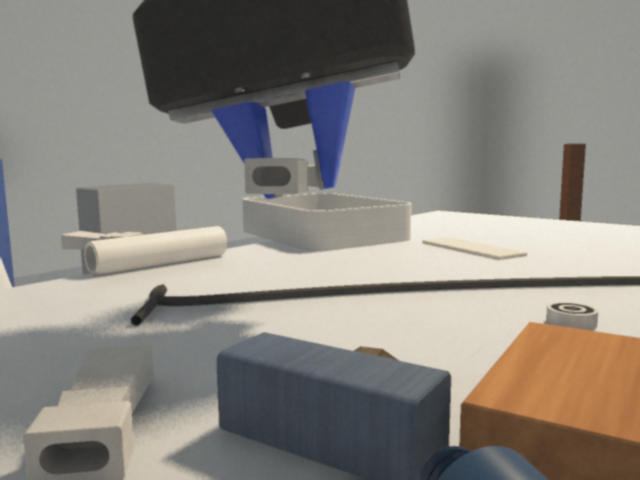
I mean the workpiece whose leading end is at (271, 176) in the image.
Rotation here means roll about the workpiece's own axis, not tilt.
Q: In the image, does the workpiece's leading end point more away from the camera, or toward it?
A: Toward
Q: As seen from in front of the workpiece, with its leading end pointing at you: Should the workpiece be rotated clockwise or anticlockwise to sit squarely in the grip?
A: Anticlockwise
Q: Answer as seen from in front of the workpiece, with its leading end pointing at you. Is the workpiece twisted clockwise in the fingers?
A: Yes
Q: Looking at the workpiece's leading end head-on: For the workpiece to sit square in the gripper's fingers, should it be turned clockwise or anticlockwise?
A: Anticlockwise
